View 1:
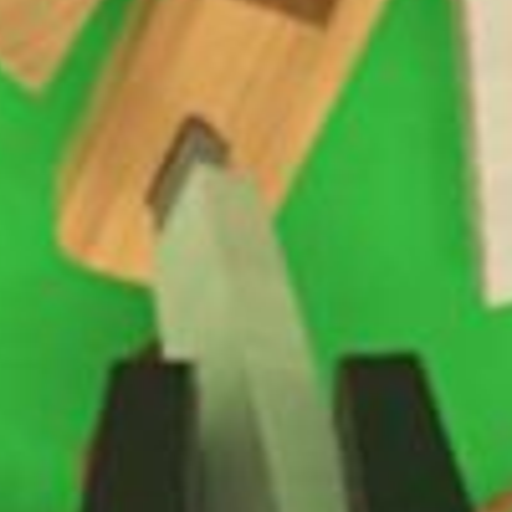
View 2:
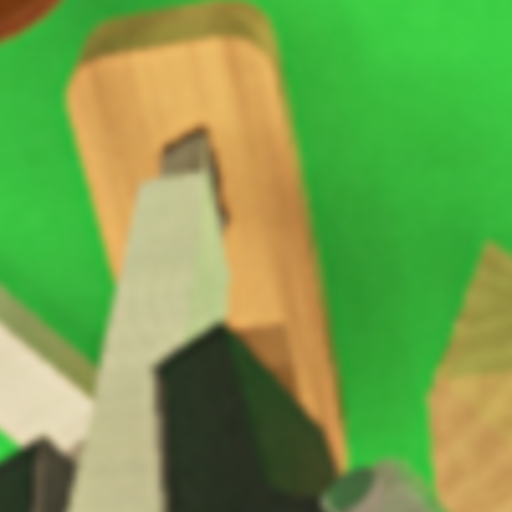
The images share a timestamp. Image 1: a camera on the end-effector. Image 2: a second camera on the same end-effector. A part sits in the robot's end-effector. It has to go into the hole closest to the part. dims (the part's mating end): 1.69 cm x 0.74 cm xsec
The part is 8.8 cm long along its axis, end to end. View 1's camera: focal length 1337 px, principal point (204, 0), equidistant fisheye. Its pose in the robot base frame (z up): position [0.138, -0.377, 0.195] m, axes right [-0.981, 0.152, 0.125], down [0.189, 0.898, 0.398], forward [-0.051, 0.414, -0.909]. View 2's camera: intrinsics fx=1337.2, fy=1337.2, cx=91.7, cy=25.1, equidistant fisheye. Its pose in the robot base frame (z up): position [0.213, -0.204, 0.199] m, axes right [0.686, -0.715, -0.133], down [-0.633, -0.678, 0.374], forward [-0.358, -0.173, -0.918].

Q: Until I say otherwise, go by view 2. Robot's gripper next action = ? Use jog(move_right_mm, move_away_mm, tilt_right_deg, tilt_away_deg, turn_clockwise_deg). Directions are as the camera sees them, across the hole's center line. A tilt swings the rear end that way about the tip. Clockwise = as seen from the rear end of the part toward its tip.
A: jog(0.0, 0.0, 0, 0, 0)
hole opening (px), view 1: (190, 167)
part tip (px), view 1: (191, 169)
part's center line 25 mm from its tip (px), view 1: (212, 260)
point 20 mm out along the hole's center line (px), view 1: (207, 238)
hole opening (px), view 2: (192, 180)
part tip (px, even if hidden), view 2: (192, 182)
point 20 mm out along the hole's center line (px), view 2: (183, 247)
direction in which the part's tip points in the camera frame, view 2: [0.13, -0.37, 0.92]
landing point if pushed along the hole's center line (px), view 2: (192, 180)
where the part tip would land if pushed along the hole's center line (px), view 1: (191, 167)
